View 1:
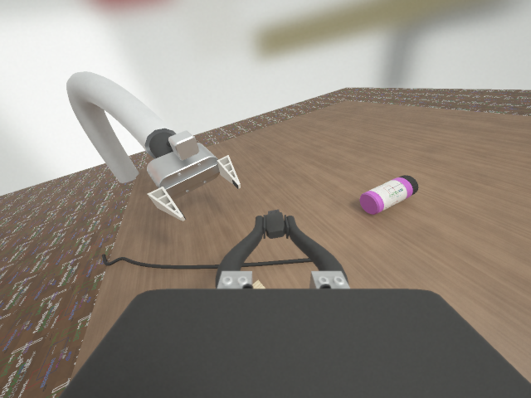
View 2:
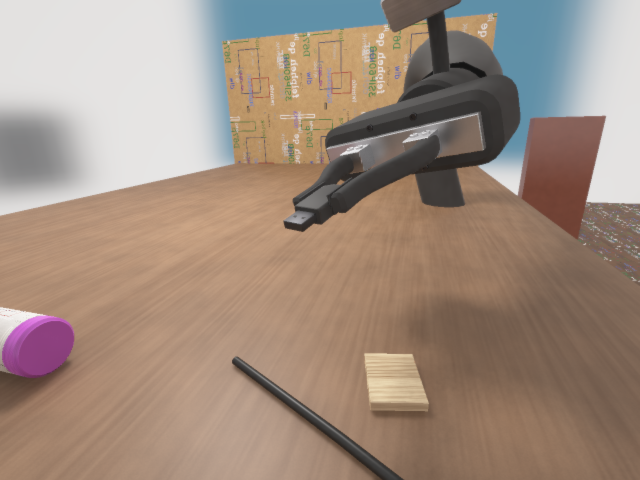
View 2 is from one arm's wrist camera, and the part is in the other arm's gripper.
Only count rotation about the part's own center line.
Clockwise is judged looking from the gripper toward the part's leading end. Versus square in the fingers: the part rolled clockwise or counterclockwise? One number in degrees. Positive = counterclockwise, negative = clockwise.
11
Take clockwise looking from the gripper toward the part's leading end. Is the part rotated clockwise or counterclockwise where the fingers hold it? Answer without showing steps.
Counterclockwise
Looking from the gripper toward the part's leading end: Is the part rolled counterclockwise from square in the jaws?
Yes
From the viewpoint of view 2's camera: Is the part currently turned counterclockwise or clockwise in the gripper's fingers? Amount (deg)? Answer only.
Clockwise, 11°
